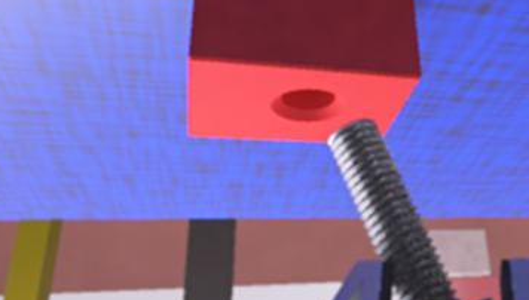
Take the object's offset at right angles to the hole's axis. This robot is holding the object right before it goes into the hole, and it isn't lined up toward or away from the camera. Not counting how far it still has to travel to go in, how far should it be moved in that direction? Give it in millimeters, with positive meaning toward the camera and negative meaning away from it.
-12.2 mm
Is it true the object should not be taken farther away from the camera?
No
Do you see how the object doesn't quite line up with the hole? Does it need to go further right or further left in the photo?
It needs to go further left.
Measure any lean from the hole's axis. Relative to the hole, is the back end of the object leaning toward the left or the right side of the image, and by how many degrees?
Toward the right side, 20 degrees
